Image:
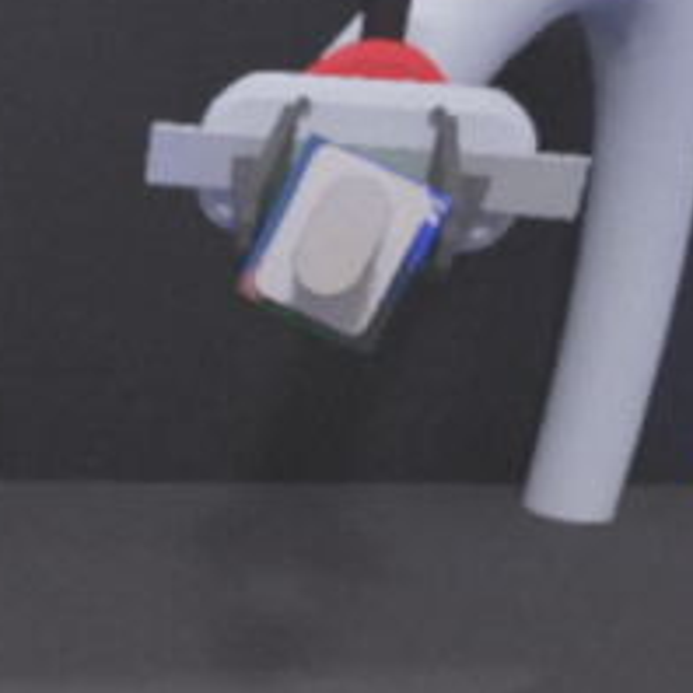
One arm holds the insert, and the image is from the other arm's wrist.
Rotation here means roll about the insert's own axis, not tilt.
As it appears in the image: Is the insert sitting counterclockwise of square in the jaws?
no
